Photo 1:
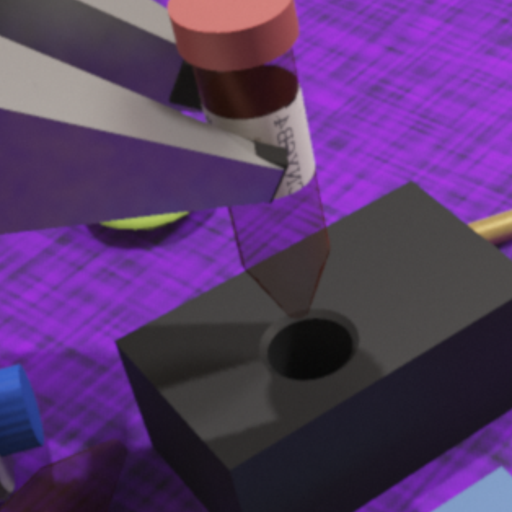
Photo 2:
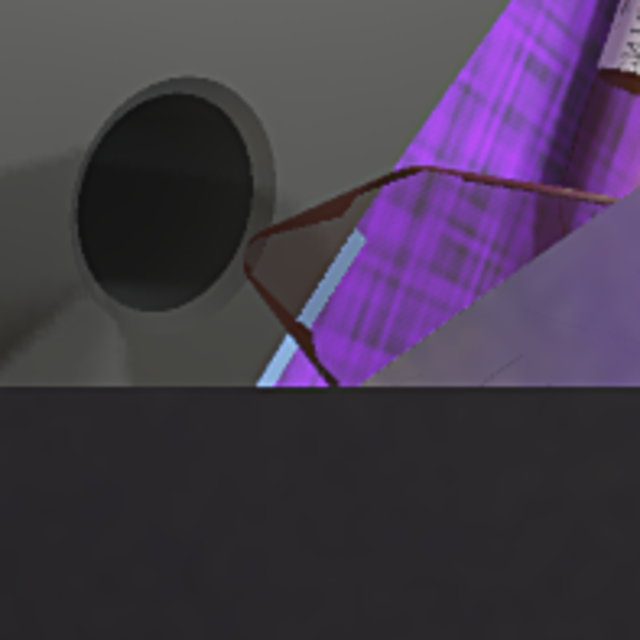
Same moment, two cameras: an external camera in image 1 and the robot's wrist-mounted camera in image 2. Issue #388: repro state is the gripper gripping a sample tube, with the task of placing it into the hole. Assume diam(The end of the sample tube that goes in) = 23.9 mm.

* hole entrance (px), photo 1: (309, 343)
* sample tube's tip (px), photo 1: (298, 311)
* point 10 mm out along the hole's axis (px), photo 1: (303, 319)
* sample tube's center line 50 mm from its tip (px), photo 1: (266, 166)
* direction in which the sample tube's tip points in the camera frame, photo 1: [0.04, 0.72, 0.69]
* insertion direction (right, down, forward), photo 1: [0.03, 0.70, 0.72]
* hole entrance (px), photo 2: (179, 206)
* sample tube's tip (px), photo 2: (265, 258)
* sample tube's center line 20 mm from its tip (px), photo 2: (398, 292)
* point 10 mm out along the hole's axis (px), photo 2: (232, 222)
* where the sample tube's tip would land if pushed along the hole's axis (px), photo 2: (178, 230)
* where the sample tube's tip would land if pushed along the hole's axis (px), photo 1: (306, 350)

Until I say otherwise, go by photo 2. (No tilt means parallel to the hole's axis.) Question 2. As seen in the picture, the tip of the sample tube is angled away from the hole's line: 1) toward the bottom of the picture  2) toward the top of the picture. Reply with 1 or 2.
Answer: 1

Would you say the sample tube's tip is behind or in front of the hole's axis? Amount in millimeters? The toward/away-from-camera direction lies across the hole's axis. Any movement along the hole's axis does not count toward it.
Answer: behind, 0.9 mm

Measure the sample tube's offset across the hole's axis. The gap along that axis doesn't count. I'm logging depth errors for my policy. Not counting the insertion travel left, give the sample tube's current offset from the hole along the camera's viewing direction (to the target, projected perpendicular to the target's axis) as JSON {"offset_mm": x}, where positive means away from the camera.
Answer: {"offset_mm": 0.9}
